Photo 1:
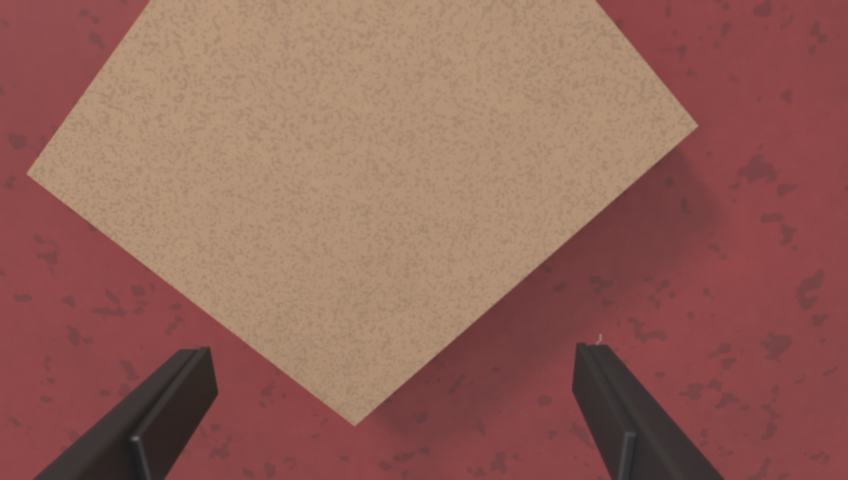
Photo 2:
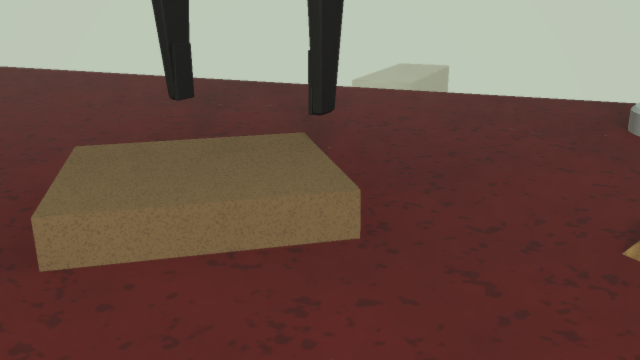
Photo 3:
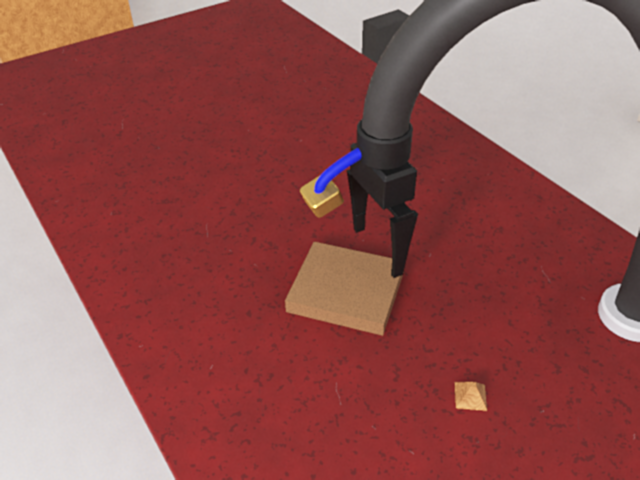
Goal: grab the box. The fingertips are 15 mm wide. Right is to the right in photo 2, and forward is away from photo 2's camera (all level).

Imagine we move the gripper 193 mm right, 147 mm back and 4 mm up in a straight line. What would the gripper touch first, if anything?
Nothing
